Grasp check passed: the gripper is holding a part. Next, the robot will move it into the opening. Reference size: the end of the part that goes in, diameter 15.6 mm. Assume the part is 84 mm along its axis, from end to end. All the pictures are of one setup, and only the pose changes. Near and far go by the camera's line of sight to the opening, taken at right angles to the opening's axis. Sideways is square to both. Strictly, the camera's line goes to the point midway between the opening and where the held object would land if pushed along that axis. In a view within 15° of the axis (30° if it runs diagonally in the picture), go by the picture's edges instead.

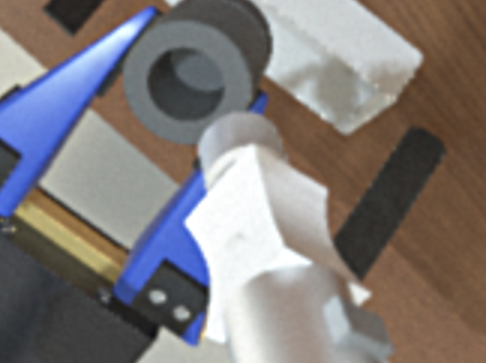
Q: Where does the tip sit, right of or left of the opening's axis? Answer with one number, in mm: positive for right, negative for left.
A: 15.9
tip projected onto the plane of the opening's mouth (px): (258, 101)
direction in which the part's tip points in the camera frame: [-0.31, -0.68, 0.67]

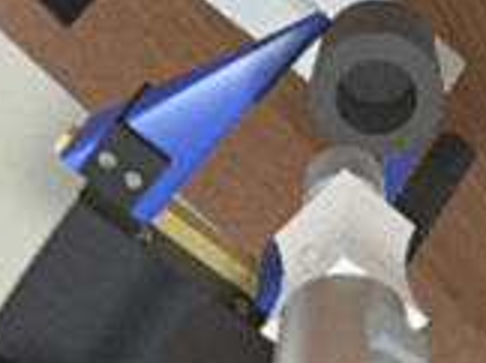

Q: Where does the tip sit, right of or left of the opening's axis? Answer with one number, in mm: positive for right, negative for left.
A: -5.3

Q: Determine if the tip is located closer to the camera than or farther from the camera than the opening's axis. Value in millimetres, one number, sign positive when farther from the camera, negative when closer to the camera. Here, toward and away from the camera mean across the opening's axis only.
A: 10.9
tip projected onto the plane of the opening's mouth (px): (348, 142)
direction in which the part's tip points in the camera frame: [-0.05, -0.60, 0.80]

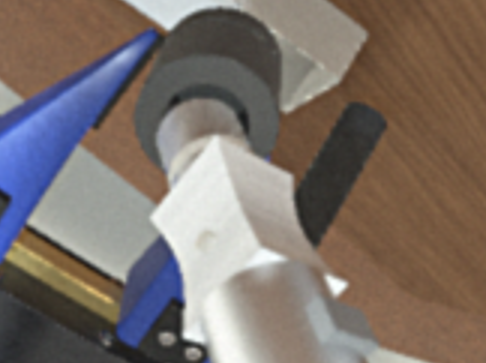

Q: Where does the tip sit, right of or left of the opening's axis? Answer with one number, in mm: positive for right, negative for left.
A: -1.2

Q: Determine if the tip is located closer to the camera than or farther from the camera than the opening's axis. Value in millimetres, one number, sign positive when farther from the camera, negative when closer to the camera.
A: -3.0
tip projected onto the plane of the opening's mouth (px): (203, 109)
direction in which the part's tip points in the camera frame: [-0.39, -0.70, 0.60]

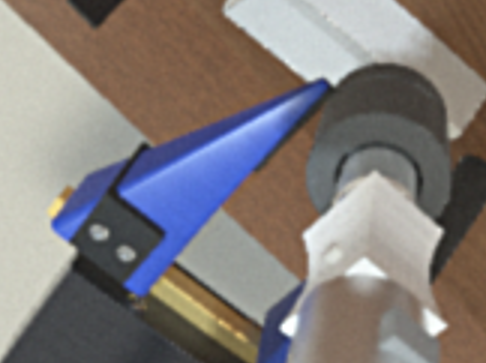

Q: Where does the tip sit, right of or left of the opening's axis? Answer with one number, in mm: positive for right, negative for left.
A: 0.0

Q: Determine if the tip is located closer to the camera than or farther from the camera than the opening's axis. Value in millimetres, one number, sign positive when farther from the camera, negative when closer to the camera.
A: -0.1
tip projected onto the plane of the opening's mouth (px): (378, 181)
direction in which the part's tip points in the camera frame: [0.04, -0.59, 0.80]

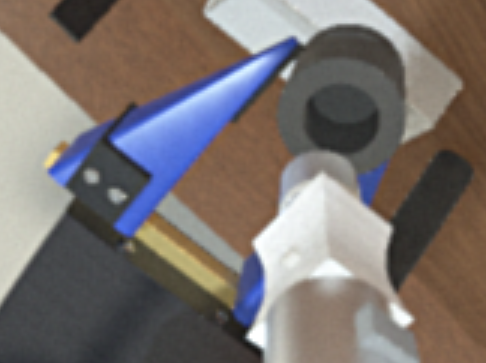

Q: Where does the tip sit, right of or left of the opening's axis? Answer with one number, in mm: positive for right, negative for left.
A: -1.9

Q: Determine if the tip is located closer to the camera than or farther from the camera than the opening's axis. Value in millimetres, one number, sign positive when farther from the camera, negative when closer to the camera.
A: 4.7
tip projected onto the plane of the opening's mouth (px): (329, 136)
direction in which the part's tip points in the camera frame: [-0.11, -0.58, 0.80]

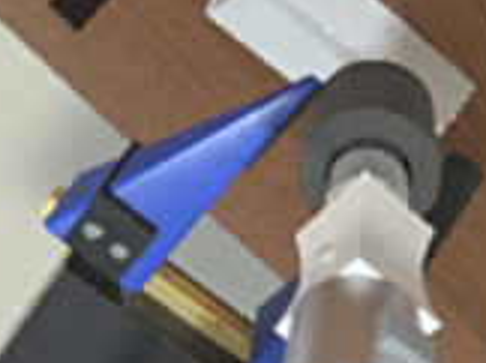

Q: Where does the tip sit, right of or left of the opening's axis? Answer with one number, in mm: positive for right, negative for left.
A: 0.0

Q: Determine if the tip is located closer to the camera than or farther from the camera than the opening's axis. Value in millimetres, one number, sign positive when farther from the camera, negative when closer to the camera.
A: 0.0
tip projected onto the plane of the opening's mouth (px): (368, 175)
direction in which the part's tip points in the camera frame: [0.02, -0.59, 0.81]

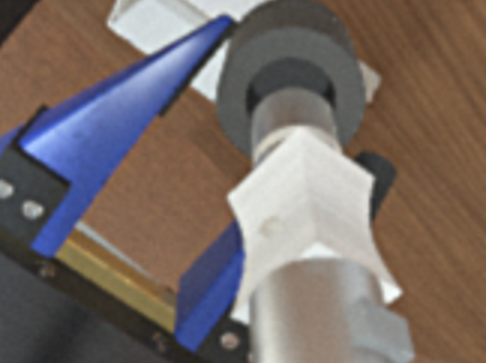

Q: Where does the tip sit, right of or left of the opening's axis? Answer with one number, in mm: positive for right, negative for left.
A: 0.2

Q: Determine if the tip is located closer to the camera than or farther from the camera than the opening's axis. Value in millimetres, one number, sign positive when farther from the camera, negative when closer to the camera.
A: 2.2
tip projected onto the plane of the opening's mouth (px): (292, 111)
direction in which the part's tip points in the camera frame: [-0.17, -0.74, 0.65]

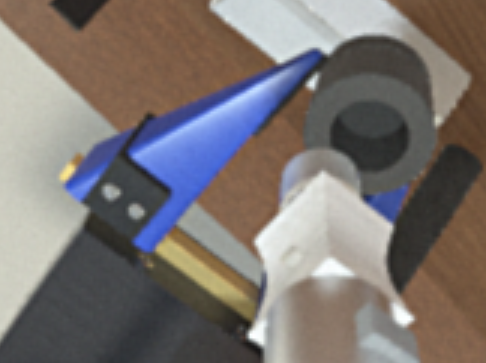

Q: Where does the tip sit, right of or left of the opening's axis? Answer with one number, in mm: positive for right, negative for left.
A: -8.9

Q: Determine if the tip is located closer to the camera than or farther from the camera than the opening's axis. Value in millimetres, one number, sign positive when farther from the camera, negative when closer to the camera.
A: 2.8
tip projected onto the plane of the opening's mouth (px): (328, 142)
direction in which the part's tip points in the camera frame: [-0.11, -0.59, 0.80]
